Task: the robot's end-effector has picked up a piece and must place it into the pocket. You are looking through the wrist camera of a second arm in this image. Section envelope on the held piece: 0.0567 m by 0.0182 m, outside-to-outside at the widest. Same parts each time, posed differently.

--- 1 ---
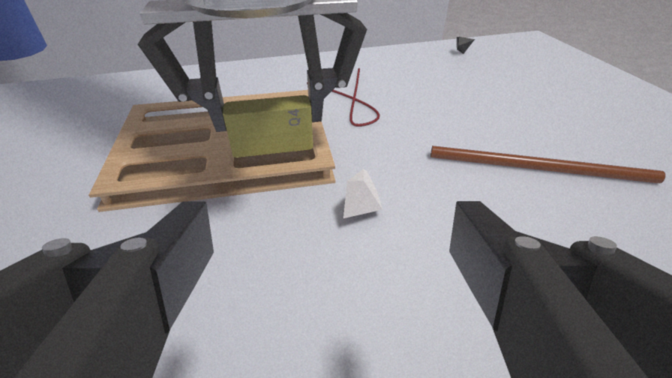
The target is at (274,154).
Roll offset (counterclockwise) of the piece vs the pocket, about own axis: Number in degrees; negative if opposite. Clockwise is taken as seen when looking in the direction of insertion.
0

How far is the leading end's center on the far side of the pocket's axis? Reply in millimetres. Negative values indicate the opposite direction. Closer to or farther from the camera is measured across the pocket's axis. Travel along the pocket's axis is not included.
0

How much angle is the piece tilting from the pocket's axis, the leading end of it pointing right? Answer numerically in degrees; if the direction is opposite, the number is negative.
0

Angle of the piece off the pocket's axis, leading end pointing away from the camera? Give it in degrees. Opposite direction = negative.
0

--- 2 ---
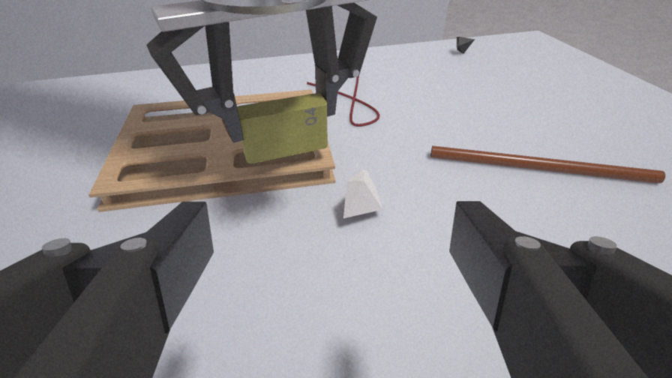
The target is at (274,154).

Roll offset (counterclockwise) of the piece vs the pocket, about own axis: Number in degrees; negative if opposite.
9

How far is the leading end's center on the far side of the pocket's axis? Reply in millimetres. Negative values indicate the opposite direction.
-11

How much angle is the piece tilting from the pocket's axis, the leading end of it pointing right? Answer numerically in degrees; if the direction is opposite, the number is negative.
0

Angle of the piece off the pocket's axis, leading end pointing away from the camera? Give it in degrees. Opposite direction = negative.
0

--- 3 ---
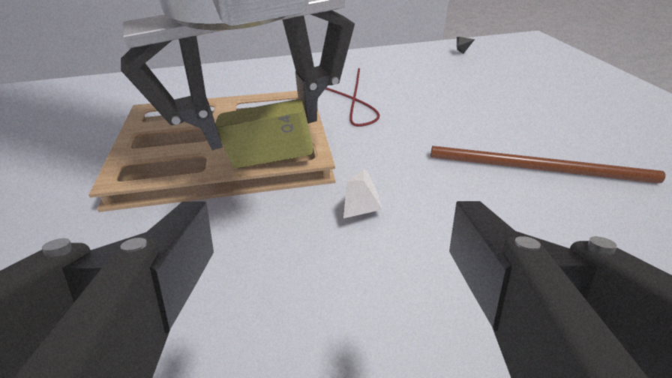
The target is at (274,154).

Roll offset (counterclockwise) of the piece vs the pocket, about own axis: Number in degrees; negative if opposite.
-6

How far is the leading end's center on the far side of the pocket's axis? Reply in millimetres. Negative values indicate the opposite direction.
-9

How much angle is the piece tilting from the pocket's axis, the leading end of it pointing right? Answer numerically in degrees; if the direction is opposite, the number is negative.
9

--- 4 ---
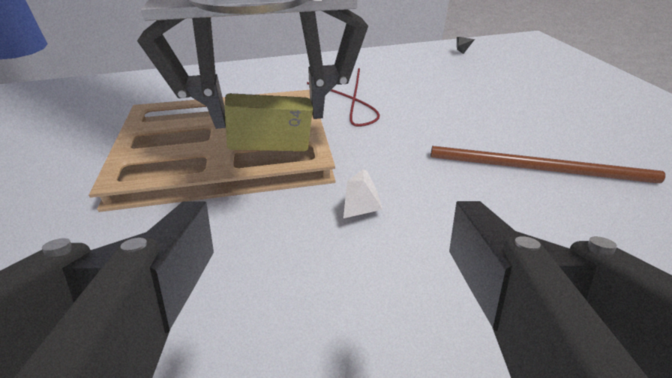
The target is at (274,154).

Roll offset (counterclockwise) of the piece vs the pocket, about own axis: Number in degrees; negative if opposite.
0

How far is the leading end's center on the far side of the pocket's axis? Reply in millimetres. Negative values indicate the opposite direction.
3

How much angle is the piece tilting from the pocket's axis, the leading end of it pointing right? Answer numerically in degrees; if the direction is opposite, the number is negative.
-9

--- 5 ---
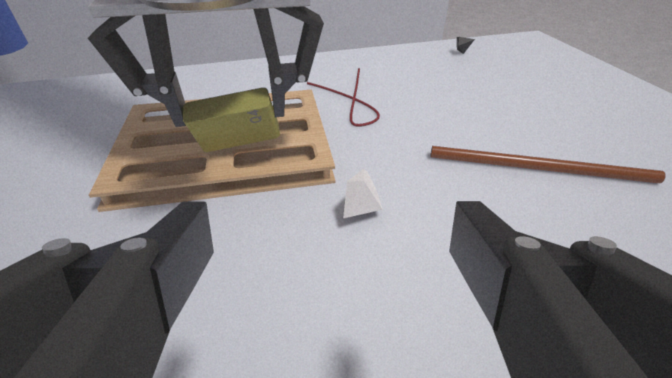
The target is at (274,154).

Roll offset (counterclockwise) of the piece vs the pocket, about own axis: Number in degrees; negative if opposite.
0

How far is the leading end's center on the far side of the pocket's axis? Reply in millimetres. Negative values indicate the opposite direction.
15

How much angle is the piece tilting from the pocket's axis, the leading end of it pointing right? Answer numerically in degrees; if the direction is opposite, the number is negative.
9

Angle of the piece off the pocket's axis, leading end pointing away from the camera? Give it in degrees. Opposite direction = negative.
19
